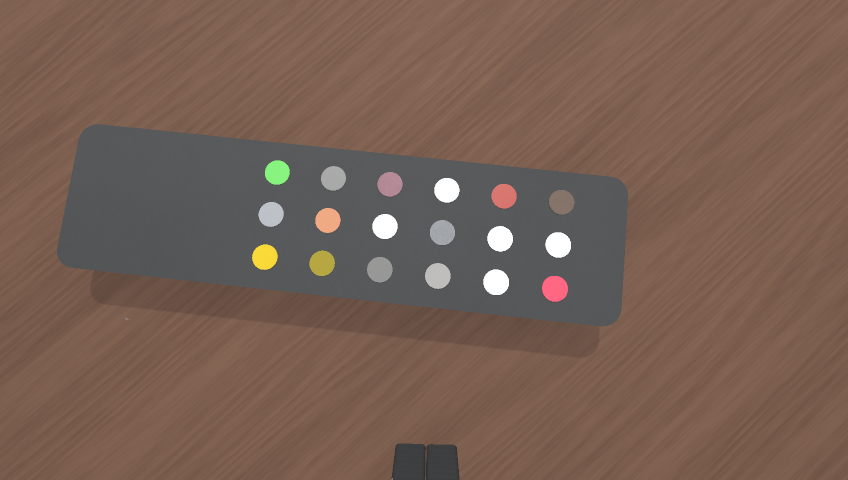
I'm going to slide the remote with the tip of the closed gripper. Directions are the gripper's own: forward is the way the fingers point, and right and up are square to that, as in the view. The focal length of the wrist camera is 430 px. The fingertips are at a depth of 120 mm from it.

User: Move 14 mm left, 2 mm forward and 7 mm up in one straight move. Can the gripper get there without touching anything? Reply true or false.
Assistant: true

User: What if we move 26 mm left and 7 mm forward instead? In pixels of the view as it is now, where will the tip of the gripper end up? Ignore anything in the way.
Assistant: (340, 436)

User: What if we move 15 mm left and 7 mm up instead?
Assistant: (373, 430)

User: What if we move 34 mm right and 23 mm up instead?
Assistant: (554, 383)

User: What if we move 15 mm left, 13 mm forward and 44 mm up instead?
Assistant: (376, 290)
